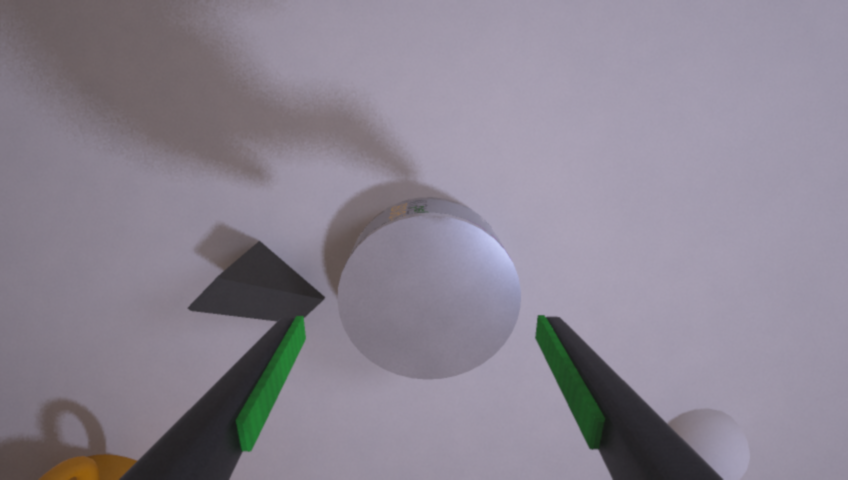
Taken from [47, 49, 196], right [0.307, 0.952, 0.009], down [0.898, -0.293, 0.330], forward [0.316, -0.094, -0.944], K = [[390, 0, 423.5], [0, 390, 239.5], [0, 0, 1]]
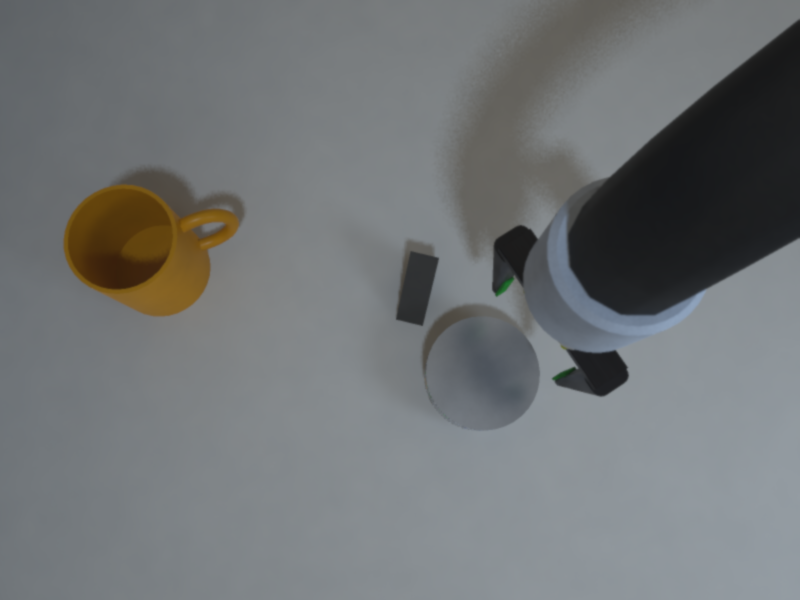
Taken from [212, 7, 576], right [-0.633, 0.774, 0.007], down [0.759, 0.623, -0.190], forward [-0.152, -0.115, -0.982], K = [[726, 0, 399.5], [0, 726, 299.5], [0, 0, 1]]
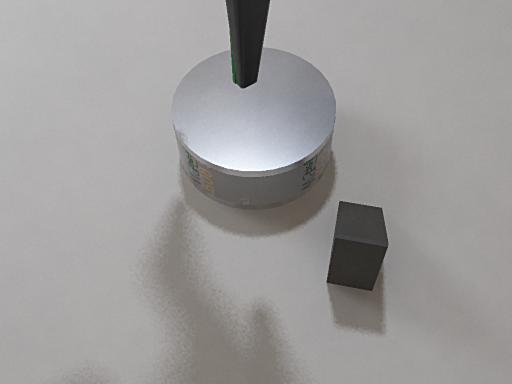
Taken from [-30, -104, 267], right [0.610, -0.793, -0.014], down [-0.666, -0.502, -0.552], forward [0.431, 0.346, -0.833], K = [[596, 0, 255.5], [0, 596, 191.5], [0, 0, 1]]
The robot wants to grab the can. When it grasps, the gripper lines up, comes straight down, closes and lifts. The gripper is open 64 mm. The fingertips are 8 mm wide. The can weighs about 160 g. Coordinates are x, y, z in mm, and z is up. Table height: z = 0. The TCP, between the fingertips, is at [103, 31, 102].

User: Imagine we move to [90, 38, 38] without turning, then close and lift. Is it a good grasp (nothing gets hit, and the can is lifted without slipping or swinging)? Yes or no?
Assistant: No

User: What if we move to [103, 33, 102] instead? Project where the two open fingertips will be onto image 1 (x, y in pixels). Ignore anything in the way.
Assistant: [311, 325] and [542, 324]

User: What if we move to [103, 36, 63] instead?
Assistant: [346, 266] and [519, 266]
